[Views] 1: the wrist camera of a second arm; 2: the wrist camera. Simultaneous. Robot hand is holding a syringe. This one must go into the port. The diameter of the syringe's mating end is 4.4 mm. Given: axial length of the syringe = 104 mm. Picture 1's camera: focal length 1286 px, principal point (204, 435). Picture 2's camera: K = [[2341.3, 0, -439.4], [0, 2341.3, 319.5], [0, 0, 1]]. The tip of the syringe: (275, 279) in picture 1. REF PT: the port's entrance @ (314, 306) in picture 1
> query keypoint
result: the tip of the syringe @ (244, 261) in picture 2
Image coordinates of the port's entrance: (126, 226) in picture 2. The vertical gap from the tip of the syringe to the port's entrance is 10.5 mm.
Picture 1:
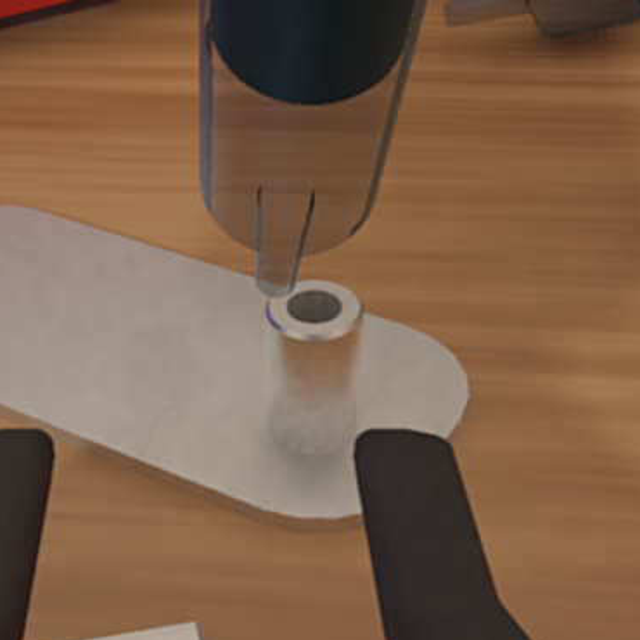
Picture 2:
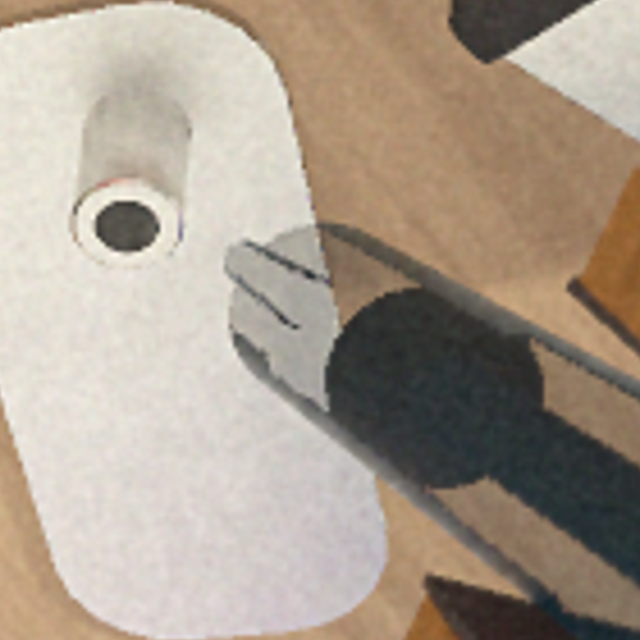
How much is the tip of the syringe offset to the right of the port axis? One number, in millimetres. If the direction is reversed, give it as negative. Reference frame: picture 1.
-3.5
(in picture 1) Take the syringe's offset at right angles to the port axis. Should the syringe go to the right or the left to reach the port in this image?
The right
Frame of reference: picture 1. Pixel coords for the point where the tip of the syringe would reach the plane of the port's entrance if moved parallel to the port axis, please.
(276, 372)
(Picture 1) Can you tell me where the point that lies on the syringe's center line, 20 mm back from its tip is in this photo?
(291, 157)
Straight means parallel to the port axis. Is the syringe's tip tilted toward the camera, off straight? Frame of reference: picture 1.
No.
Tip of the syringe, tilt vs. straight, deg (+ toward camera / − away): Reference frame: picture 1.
-29°
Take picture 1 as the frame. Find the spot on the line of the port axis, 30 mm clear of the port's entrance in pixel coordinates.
(317, 12)
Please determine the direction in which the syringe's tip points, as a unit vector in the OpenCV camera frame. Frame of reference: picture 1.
[0.00, 0.33, 0.95]
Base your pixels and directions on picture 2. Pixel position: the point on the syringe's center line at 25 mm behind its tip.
(356, 336)
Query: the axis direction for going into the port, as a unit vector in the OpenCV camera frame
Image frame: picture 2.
[0.25, -0.59, 0.77]
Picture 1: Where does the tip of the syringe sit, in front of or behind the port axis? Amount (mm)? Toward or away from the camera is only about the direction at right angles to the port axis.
10.1 mm in front
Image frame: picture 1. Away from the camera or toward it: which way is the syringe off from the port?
toward
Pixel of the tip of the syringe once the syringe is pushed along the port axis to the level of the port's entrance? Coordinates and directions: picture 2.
(247, 190)
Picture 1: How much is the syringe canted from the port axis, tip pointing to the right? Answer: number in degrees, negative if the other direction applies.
-4
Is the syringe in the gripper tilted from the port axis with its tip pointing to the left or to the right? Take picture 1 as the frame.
Left
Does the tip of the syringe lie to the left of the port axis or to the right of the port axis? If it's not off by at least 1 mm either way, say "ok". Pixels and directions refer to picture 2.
Right
